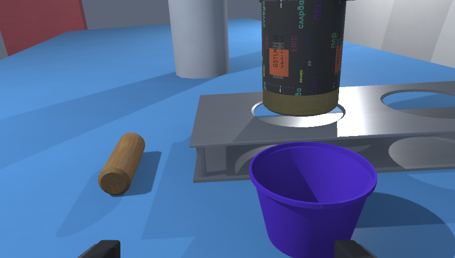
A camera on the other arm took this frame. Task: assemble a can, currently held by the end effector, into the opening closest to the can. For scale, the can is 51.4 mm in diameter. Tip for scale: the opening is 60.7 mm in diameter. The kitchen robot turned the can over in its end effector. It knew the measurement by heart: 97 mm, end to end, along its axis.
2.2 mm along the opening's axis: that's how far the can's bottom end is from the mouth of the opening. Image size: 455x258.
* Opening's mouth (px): (297, 109)
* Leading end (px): (299, 104)
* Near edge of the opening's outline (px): (296, 126)
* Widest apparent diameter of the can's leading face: 69 px
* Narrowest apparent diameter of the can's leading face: 22 px
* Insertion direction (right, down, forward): [0.05, 0.92, 0.39]
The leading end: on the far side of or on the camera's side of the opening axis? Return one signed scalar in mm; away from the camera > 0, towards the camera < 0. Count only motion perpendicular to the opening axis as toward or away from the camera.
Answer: 3.9
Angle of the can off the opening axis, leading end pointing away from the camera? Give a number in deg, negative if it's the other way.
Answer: 0.0
